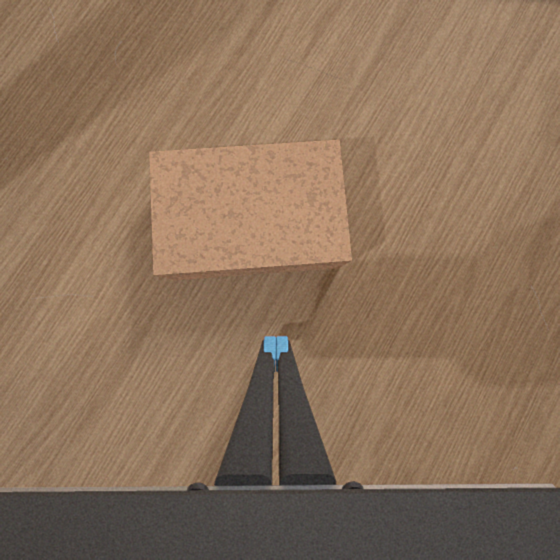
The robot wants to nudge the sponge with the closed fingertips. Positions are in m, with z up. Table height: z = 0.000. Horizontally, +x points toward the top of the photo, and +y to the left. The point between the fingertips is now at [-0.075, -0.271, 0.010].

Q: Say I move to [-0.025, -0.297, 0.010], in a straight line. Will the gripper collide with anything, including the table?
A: Yes.
